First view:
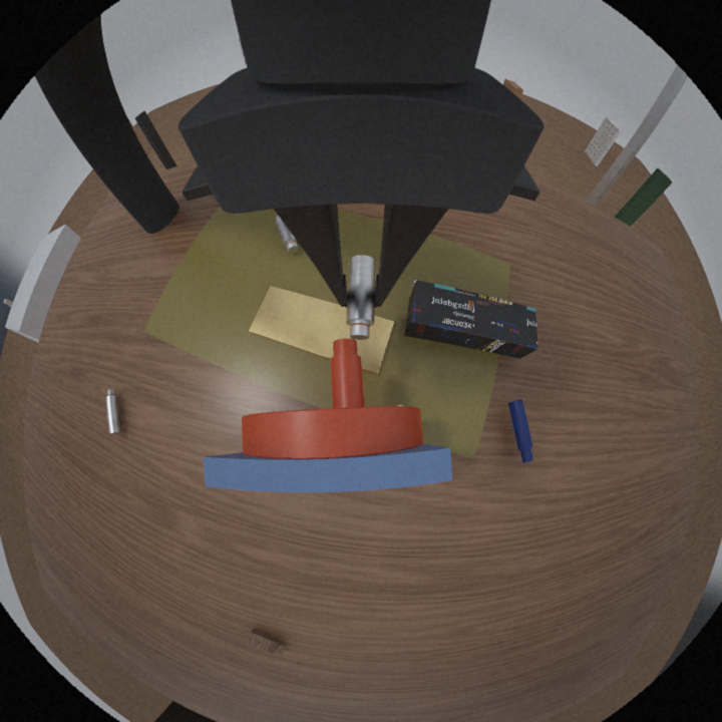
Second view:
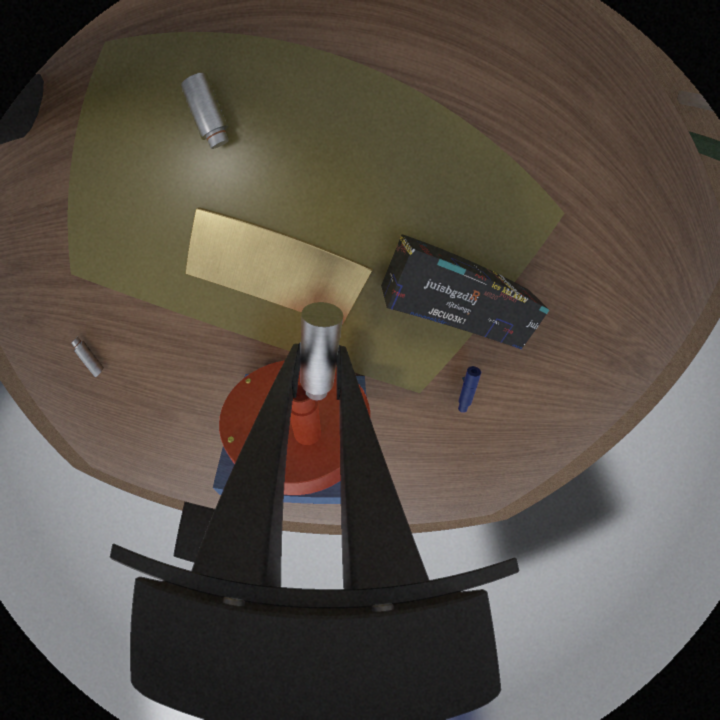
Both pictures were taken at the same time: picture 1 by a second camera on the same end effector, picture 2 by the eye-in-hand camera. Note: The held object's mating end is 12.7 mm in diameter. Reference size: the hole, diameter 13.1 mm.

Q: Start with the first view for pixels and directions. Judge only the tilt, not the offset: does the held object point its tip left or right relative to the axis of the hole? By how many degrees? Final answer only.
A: 6° left

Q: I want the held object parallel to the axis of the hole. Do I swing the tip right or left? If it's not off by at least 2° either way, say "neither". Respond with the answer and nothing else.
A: Right

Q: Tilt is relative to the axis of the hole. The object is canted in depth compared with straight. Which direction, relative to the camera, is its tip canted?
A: Away from the camera

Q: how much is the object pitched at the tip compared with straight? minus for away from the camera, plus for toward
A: -4°

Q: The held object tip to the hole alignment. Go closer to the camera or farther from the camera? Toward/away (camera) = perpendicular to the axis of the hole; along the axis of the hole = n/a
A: Farther

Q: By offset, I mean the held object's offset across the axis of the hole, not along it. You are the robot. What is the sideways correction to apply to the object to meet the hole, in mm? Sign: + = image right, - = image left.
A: -10 mm

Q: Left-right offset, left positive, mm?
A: -10 mm
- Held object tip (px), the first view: [359, 337]
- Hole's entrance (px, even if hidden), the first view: [344, 342]
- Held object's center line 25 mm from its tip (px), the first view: [360, 301]
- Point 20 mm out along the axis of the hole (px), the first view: [343, 314]
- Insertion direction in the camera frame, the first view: [0.07, 0.96, -0.26]
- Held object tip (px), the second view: [316, 391]
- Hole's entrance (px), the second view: [300, 392]
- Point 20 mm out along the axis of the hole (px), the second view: [297, 368]
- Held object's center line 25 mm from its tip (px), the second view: [318, 362]
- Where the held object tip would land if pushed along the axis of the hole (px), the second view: [316, 394]
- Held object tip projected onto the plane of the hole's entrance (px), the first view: [359, 340]
